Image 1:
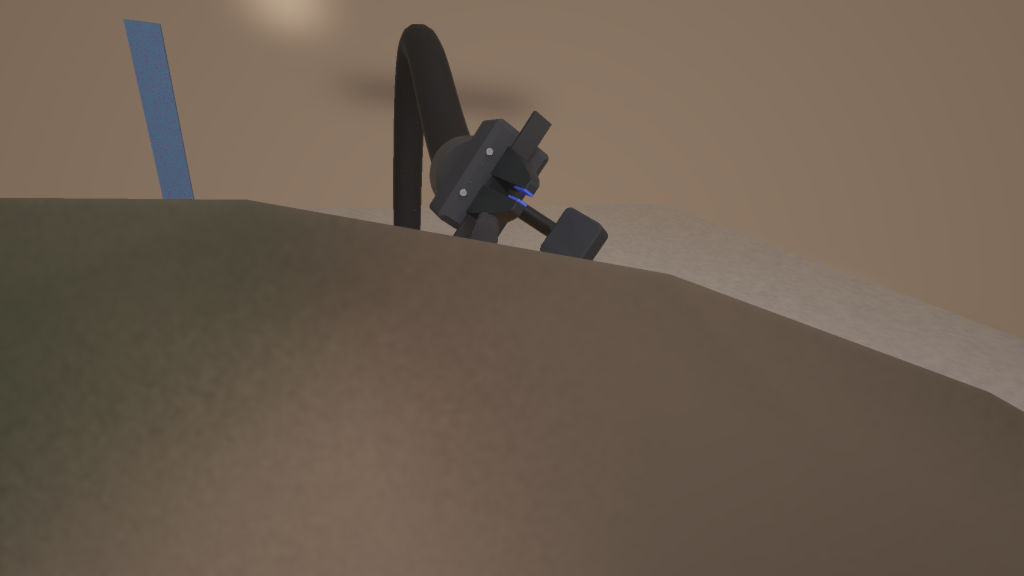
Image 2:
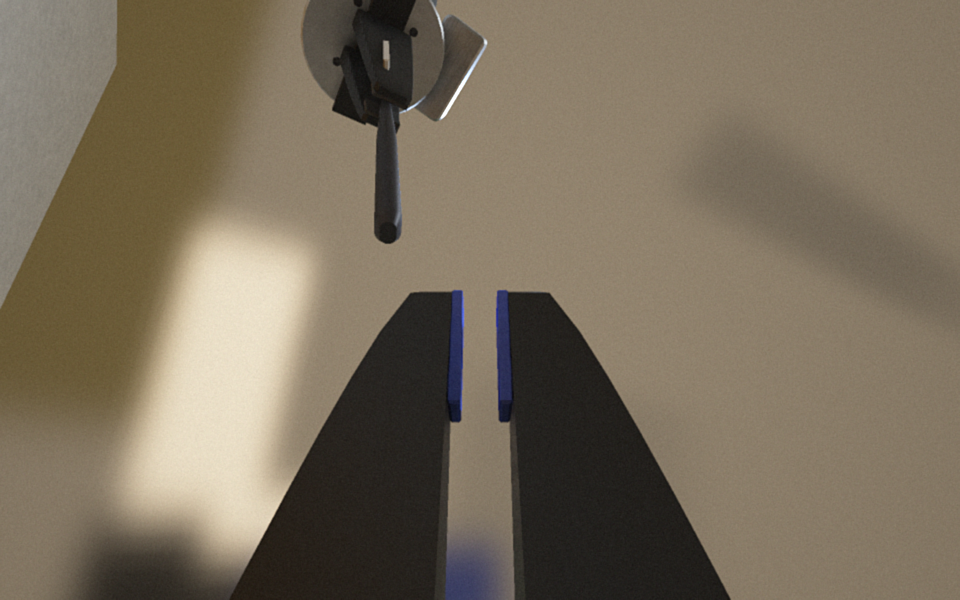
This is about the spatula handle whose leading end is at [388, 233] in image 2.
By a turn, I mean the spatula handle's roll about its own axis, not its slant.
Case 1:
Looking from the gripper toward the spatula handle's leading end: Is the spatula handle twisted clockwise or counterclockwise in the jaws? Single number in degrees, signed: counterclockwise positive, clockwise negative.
-21

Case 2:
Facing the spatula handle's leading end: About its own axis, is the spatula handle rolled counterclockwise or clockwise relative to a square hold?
Counterclockwise

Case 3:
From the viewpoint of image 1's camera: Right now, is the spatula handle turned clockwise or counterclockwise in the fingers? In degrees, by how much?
Clockwise, 21 degrees

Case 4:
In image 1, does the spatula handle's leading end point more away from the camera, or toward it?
Away
